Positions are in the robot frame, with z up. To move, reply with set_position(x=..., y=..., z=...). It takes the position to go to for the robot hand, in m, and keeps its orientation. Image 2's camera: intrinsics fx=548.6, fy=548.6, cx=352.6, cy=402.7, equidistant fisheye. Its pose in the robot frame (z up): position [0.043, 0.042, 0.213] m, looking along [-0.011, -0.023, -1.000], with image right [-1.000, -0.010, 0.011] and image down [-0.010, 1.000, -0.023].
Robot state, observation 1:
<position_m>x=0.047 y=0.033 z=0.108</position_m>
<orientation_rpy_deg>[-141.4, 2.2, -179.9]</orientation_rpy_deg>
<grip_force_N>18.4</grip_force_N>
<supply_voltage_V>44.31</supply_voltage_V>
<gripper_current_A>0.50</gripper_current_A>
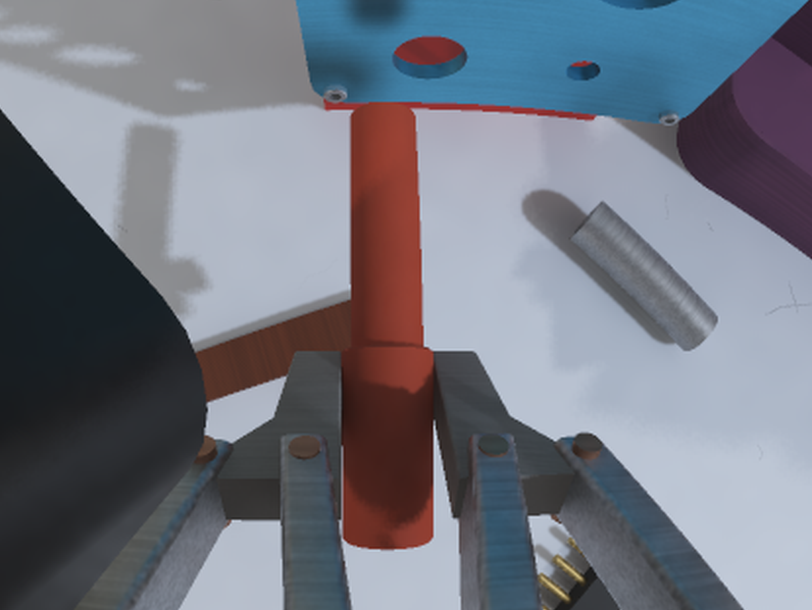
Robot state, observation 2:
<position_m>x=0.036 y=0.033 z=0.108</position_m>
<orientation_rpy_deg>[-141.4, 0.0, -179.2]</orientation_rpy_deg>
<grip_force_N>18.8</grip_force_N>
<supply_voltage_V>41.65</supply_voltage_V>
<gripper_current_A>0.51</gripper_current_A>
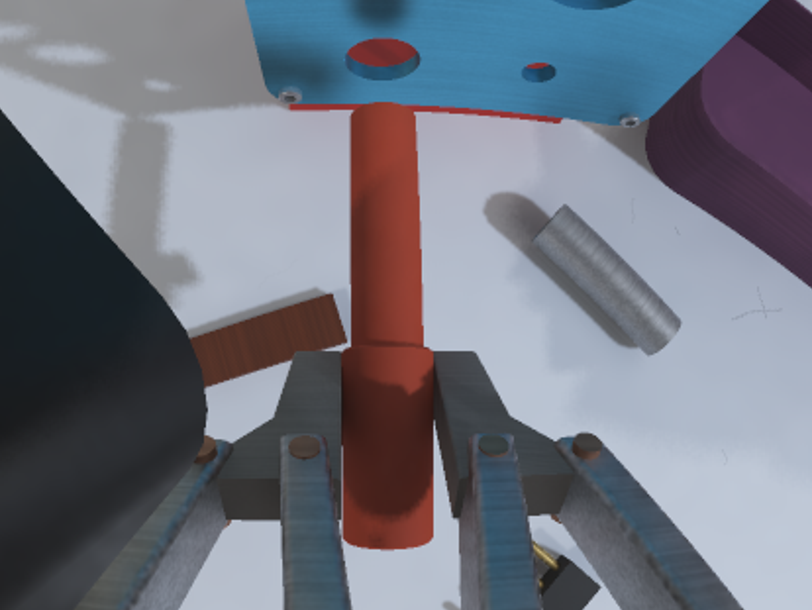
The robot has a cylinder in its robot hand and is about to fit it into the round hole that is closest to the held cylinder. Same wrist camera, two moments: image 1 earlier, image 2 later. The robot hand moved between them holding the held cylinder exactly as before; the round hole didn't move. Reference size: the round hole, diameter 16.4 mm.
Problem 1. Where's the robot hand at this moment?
x=0.036 y=0.033 z=0.108

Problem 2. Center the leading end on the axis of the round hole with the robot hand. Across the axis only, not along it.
set_position(x=0.036, y=0.033, z=0.108)

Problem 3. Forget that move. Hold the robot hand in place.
set_position(x=0.036, y=0.033, z=0.108)
